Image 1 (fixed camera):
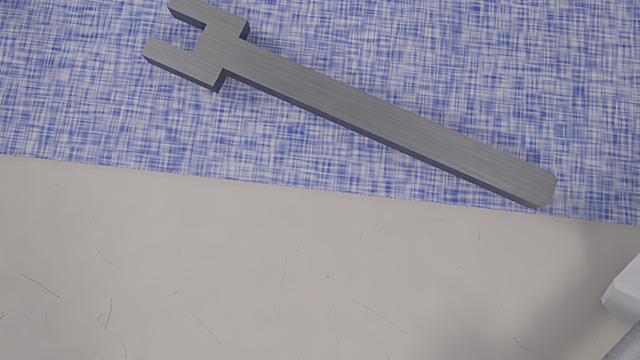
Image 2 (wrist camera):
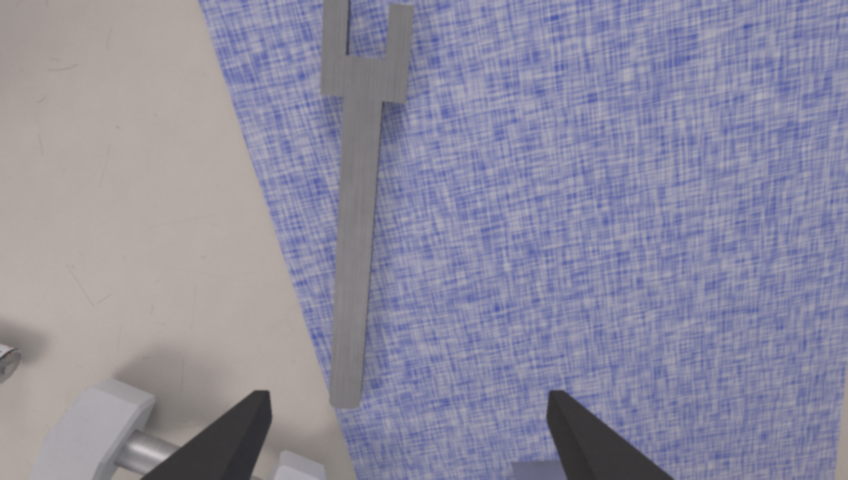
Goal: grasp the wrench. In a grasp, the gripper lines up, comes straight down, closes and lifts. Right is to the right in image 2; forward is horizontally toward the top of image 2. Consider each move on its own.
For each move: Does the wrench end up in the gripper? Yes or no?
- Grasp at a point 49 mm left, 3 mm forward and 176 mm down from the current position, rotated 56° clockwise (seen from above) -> No
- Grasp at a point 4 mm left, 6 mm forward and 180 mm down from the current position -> No
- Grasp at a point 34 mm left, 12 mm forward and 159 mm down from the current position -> No
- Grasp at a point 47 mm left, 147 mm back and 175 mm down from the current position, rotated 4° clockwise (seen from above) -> No
